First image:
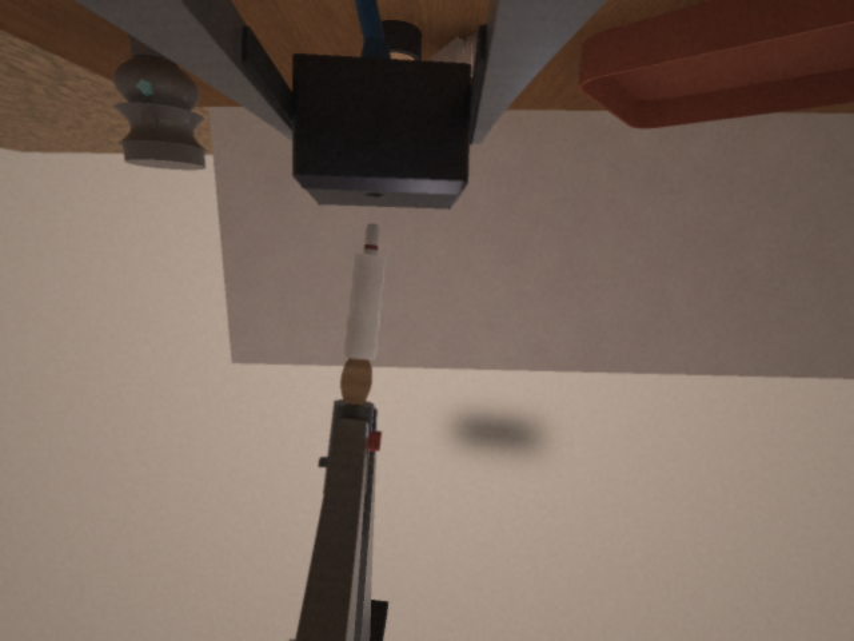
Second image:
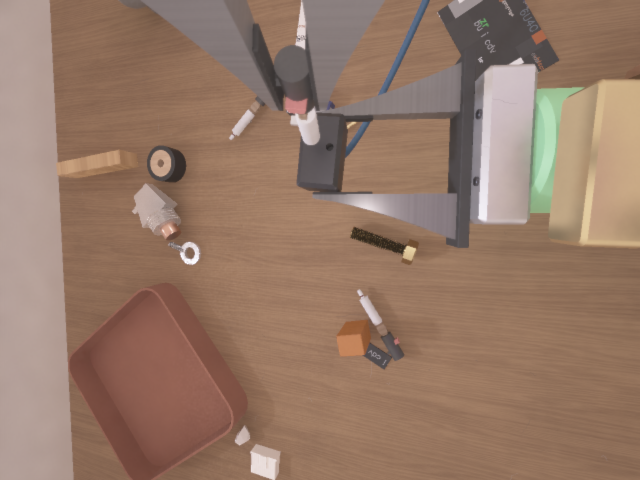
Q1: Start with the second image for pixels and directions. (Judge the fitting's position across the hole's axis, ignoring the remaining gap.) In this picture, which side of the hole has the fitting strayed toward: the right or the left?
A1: It has strayed toward the left.
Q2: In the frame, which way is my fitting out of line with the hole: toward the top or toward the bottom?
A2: top
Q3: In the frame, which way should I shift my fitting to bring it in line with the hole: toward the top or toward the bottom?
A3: bottom
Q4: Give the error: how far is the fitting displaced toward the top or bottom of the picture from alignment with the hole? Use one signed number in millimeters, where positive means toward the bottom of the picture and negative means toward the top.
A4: -1.5 mm
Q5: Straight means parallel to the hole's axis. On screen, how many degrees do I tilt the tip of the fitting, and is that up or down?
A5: 5°, up
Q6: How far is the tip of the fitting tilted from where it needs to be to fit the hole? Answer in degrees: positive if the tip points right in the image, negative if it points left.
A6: -6°
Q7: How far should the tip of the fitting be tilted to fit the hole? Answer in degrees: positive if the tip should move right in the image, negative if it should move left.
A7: +6°
